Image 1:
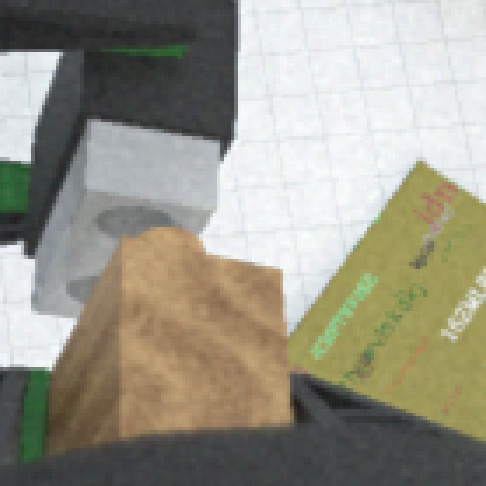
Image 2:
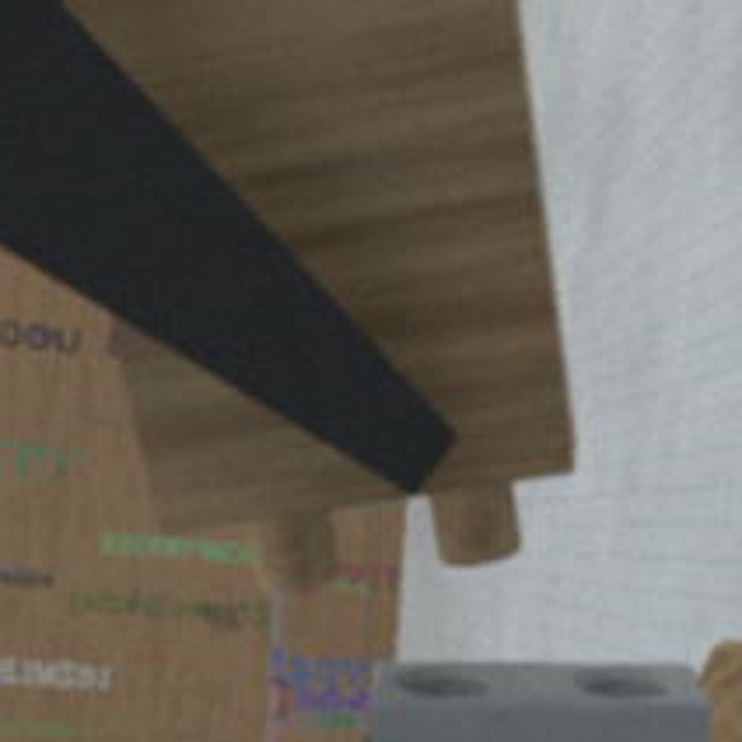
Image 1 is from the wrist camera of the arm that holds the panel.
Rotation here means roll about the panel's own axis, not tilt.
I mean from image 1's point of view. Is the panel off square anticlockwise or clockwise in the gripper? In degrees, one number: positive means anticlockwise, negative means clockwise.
-16
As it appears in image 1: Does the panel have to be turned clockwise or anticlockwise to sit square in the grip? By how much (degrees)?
16° anticlockwise
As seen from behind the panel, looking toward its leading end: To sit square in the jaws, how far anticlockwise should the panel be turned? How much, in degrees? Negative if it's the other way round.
16
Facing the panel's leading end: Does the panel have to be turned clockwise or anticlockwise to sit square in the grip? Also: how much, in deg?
16° clockwise
